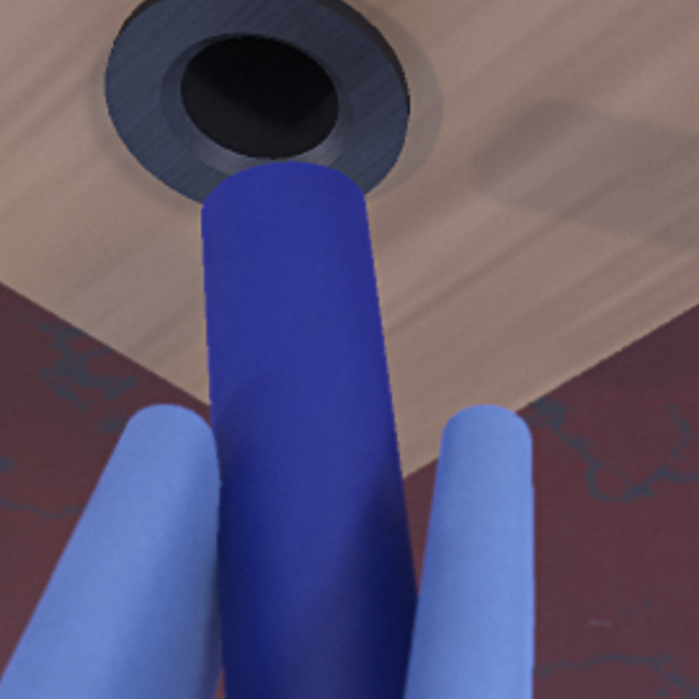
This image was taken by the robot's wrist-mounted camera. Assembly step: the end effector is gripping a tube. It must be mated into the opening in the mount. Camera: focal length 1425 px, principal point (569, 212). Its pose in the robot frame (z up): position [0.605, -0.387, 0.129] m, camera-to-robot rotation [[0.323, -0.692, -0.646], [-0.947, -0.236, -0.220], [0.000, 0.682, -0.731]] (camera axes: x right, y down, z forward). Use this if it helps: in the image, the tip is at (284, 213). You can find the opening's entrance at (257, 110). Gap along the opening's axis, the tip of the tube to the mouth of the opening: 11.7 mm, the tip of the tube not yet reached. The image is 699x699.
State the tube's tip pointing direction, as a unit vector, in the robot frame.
[0.11, 0.24, -0.96]

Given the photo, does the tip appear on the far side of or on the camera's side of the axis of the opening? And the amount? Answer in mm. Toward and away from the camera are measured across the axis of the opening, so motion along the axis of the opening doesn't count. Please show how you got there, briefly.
Tip at (284, 213), opening at (257, 110)
Gap along the axis ≈ 11.7 mm
Pushed straight in, it lands at (303, 125)
Its miss has a component of 3.8 px away from the camera
Scale that way ≈ 8.41 px/mm
Offset = 3.8 / 8.41 = 0.5 mm
Answer: 0.5 mm to the far side

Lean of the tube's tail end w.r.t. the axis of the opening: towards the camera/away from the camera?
Away

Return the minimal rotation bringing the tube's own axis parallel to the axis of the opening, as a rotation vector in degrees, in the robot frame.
[-14, 7, 0]

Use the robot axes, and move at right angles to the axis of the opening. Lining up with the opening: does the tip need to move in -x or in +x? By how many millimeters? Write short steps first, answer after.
Move right ≈ -4.2 mm, along [0.02, -1.00, 0.00]
Move away from the camera ≈ -0.4 mm, along [-1.00, -0.02, 0.00]
x: -4.2 × 0.02 + -0.4 × -1.0 = 0.3 mm
Answer: 0.3 mm +x

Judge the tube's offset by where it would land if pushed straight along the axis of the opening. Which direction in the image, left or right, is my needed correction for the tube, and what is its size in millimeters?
Left, 4.2 mm

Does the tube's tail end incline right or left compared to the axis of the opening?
Right
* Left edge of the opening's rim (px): (178, 91)
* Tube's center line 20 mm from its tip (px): (303, 420)
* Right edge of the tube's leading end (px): (364, 216)
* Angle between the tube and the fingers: 30°
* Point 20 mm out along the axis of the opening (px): (217, 268)
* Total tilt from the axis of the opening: 15°
